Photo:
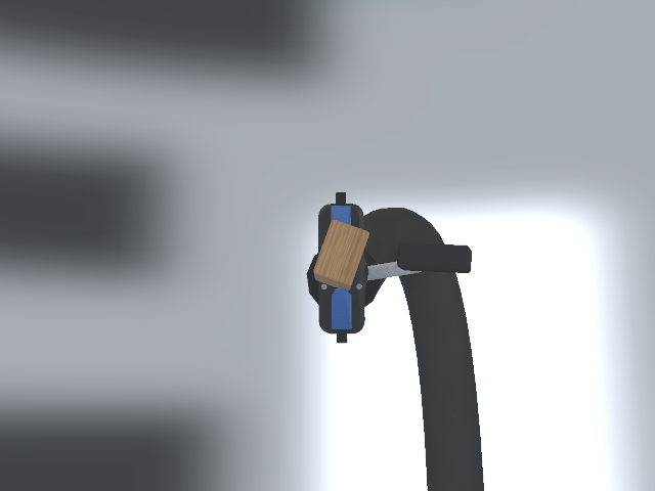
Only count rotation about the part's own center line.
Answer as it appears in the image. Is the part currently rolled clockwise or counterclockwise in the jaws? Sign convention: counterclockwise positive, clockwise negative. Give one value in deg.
-20
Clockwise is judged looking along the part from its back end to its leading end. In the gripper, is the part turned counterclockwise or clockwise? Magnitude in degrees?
counterclockwise, 20°
